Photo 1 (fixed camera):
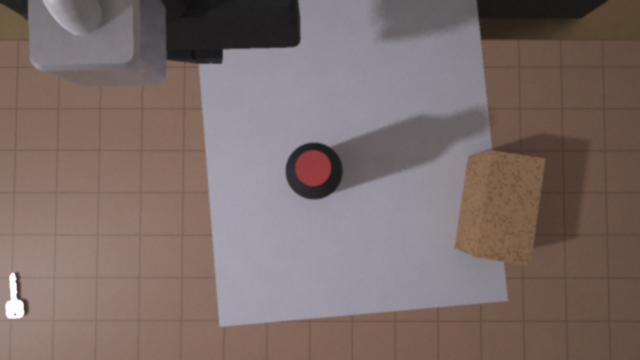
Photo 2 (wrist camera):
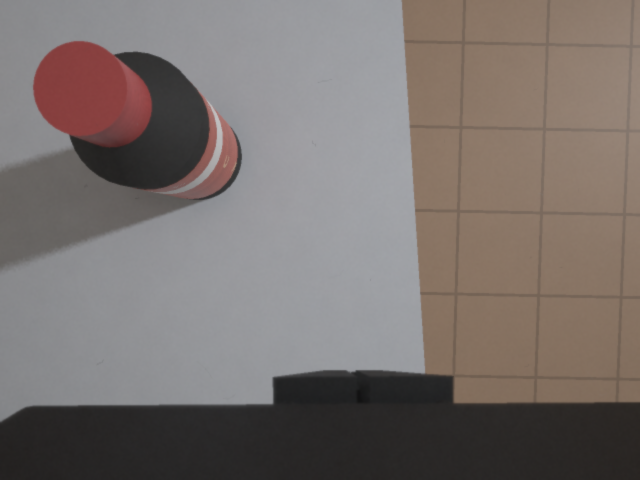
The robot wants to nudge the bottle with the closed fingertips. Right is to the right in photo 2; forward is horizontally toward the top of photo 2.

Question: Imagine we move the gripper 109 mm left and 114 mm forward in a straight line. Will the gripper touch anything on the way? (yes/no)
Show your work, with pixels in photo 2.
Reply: Path of the gripper's tip: (350, 383) to (2, 22)
Height above the table: 128 mm to 128 mm
After 100 mm, a finger hits the bottle at (87, 133).
Answer: yes
